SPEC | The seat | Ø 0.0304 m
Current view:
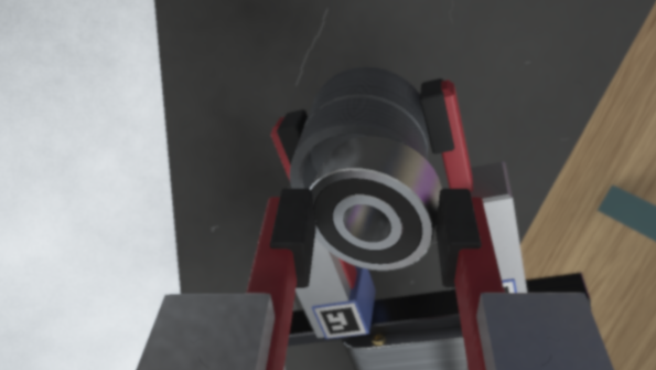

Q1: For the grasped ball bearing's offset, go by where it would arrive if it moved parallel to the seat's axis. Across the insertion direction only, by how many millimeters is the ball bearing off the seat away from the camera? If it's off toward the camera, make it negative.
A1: -8.7 mm
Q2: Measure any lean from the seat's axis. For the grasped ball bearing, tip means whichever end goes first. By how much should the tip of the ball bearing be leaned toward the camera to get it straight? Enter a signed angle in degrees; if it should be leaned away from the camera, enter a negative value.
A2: -1.7°
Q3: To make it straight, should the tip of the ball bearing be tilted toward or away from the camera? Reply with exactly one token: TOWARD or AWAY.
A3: AWAY
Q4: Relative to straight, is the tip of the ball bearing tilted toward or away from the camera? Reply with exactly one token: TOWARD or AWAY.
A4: TOWARD
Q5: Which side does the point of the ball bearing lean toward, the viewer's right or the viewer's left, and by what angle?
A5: The viewer's right, 8.7°
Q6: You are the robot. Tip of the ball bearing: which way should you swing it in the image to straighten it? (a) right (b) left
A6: b
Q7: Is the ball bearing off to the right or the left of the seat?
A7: It's off to the right.
